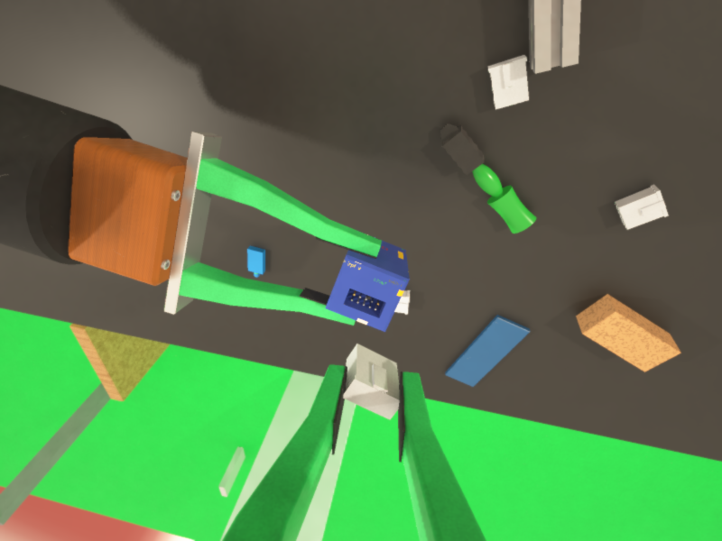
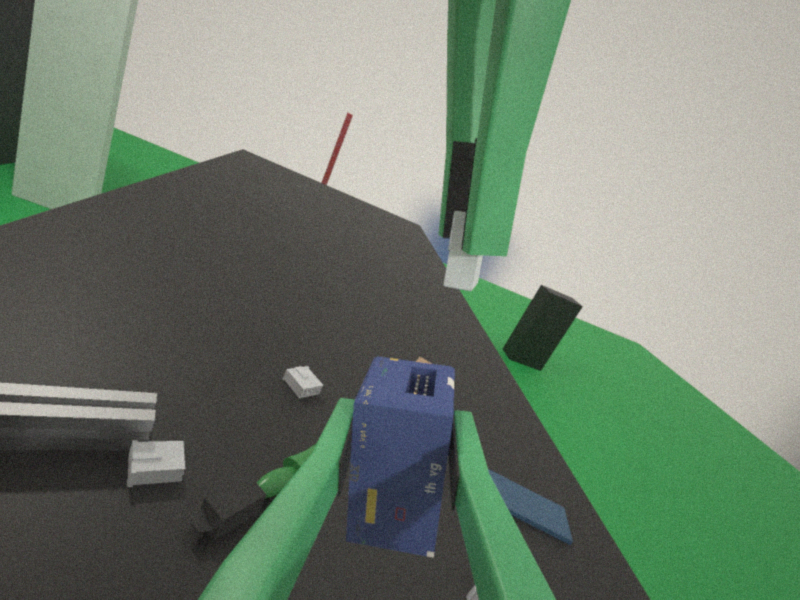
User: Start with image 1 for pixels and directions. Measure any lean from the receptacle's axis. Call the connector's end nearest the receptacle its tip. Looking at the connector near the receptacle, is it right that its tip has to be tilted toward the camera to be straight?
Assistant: No
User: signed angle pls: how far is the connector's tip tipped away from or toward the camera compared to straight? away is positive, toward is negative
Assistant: -4°
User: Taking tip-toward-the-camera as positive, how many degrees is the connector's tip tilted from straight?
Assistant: 4 degrees
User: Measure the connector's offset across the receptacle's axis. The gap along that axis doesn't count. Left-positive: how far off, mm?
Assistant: -6.2 mm
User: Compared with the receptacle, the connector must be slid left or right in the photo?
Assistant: Left
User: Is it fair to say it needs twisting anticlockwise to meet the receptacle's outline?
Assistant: Yes
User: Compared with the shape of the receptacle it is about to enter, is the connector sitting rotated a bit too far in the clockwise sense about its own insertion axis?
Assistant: Yes
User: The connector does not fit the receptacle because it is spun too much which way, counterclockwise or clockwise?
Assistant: clockwise
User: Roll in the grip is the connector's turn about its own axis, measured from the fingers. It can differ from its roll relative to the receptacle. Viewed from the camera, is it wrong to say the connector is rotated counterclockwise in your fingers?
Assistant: Yes
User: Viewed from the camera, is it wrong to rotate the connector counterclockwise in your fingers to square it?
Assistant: No
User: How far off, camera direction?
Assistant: 10.7 mm too far from the camera.
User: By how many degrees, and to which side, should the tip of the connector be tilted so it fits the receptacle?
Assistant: 5° to the right
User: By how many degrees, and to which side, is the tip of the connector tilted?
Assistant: 5° to the left
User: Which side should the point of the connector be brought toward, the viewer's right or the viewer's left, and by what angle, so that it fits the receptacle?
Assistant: The viewer's right, 5°
